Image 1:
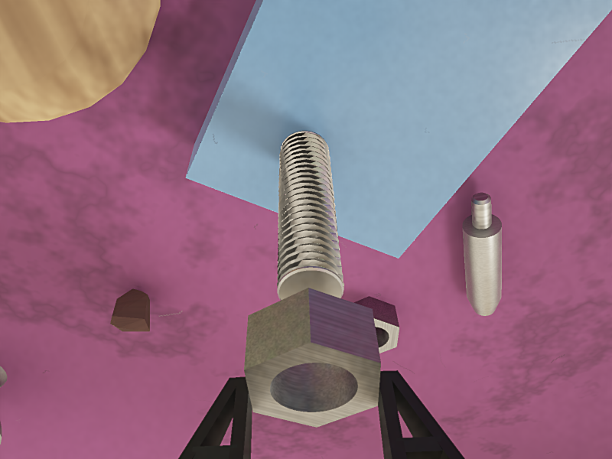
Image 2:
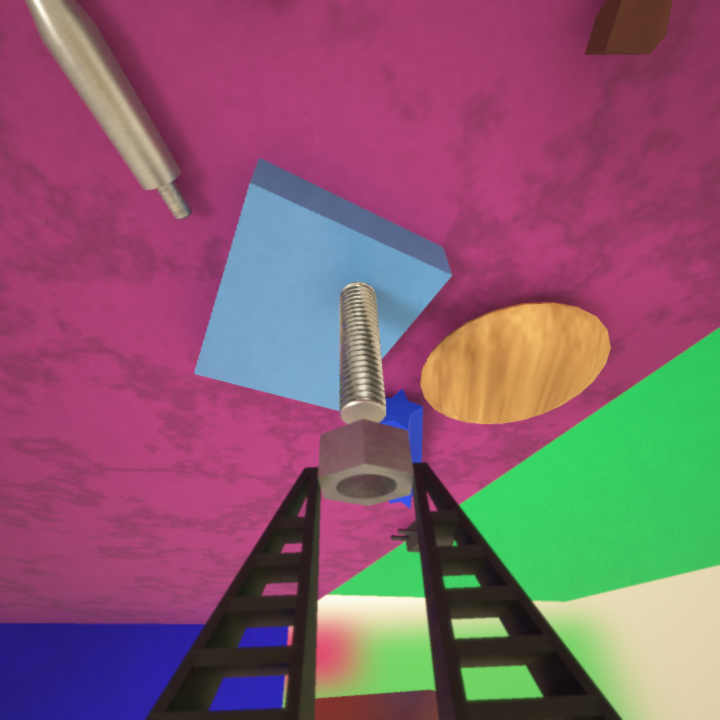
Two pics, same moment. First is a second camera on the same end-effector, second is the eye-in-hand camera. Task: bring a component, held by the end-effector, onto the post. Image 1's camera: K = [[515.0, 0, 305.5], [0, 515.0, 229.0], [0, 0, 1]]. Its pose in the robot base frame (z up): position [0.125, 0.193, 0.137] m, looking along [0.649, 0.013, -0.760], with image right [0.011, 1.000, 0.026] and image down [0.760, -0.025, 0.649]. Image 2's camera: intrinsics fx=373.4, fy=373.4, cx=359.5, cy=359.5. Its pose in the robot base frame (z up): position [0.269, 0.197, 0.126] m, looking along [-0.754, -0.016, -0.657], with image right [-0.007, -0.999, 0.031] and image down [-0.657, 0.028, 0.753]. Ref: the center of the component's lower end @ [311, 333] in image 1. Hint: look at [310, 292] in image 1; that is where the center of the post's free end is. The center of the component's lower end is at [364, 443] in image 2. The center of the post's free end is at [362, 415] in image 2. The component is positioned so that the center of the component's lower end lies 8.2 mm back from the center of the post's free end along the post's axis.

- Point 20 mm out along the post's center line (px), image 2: [366, 496]
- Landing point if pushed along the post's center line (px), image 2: [363, 413]
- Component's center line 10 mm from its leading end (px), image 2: [366, 486]
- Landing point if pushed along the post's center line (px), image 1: [309, 295]
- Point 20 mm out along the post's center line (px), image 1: [315, 395]
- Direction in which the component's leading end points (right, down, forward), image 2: [-0.03, -0.75, 0.66]
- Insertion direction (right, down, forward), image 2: [-0.03, -0.75, 0.66]
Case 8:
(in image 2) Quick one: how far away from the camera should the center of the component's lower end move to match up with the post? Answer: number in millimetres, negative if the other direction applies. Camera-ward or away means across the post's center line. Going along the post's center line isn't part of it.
0.8
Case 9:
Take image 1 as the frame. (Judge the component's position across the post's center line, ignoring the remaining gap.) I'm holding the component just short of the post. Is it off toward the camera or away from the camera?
It's off away from the camera.
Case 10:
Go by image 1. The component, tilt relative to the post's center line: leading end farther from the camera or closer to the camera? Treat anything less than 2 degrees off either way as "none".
none
